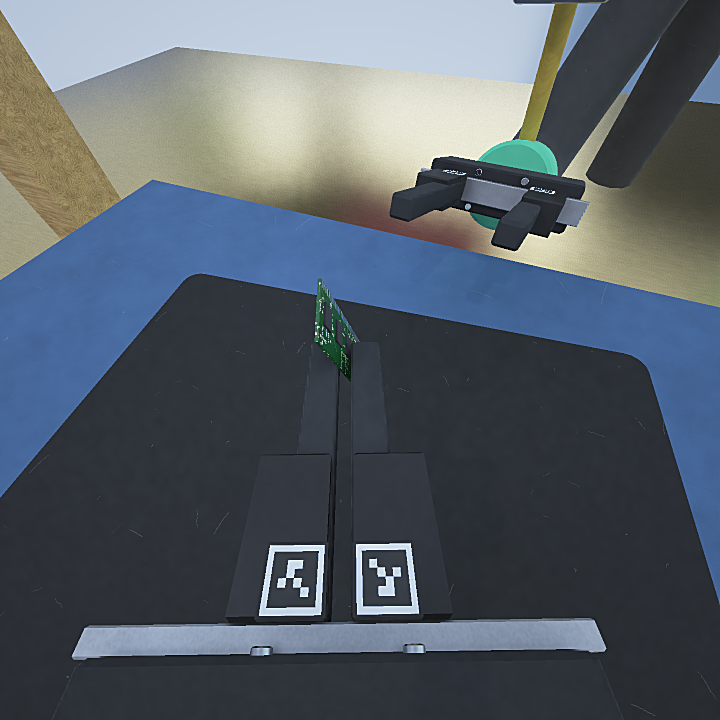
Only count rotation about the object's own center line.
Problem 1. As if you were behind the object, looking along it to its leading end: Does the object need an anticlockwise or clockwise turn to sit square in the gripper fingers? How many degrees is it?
Clockwise, 17°

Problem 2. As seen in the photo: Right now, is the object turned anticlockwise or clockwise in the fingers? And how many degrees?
Anticlockwise, 17°

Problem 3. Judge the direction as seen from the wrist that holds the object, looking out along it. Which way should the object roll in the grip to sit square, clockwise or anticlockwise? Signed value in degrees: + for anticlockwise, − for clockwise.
-17

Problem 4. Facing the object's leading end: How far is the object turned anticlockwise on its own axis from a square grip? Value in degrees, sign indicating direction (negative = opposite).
-17
